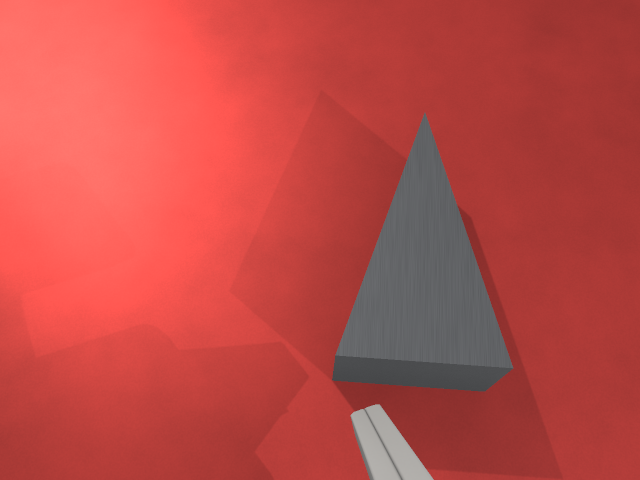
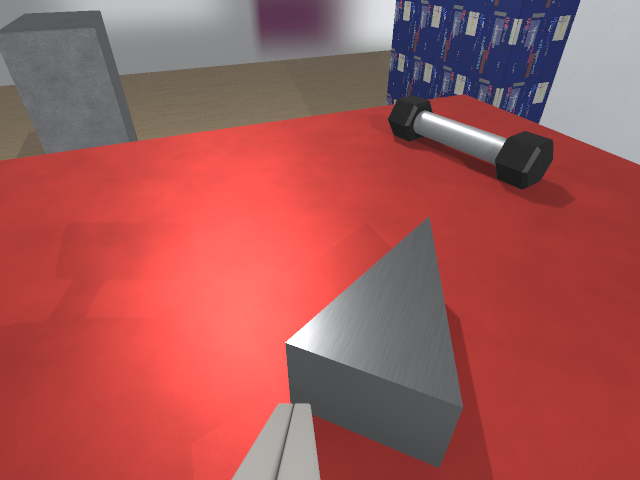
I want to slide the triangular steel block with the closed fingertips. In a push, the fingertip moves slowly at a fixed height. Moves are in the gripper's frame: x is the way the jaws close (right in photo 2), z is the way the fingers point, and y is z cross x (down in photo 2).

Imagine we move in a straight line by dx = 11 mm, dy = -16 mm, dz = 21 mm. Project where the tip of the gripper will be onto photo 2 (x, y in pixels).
[325, 355]

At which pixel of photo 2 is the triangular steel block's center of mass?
[389, 336]

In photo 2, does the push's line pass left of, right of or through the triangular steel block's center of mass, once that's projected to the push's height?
Left of it

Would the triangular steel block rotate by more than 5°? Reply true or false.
true

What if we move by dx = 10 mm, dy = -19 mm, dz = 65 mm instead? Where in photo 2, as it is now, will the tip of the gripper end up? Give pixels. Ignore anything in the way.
[323, 326]

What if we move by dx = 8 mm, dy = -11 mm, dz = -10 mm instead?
[316, 397]

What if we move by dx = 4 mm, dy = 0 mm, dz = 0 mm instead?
[306, 418]

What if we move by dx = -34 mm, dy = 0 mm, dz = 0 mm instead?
[197, 417]

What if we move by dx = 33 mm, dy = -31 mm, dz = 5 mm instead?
[386, 328]

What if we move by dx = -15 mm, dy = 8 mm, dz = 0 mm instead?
[252, 441]
